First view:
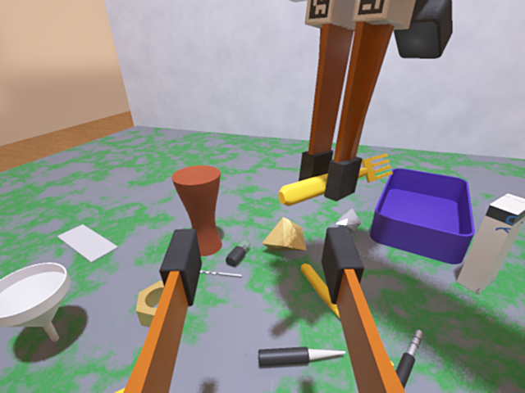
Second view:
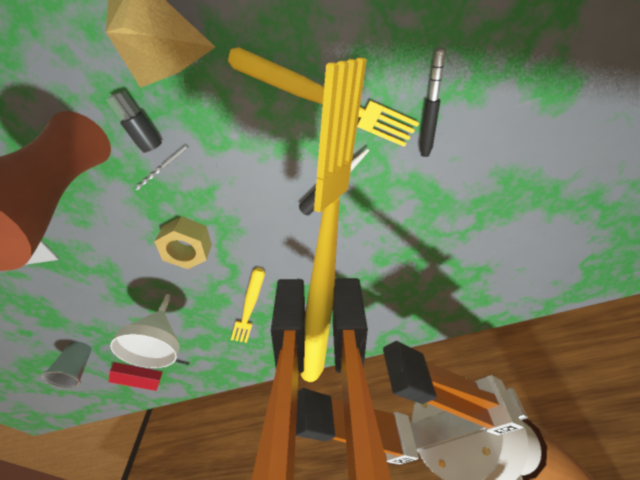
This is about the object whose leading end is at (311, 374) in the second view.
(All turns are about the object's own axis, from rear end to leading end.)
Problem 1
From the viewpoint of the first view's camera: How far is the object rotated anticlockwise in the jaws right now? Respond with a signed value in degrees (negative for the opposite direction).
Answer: 30
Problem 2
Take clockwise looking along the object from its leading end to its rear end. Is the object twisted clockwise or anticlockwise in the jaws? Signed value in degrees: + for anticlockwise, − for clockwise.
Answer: 30
